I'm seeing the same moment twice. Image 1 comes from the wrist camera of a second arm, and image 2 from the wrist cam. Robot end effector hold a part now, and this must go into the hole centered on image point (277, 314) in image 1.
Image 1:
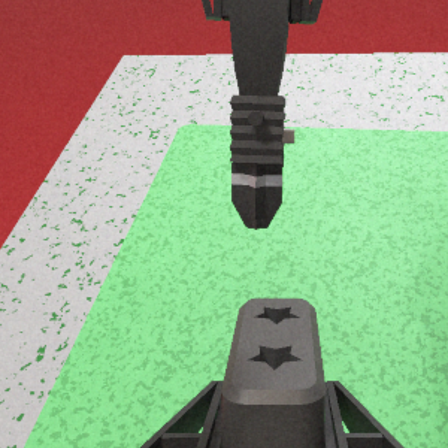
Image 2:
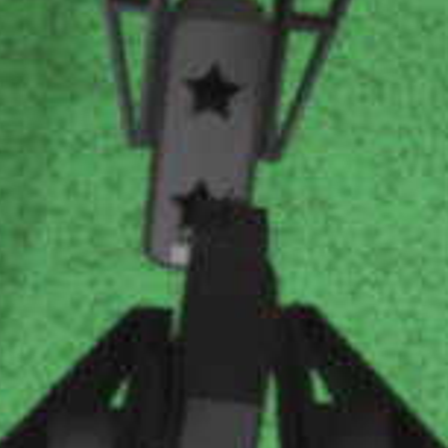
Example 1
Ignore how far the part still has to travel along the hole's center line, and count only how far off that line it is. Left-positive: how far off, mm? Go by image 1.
4.8 mm
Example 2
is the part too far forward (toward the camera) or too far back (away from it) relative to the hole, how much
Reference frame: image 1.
too far forward, 8.9 mm
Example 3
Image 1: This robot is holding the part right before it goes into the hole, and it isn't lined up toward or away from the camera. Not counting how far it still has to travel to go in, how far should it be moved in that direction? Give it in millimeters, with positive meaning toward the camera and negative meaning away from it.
-8.9 mm
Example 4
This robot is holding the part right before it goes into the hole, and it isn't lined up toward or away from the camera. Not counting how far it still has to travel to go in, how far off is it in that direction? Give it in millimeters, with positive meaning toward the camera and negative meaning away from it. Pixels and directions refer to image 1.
+8.9 mm
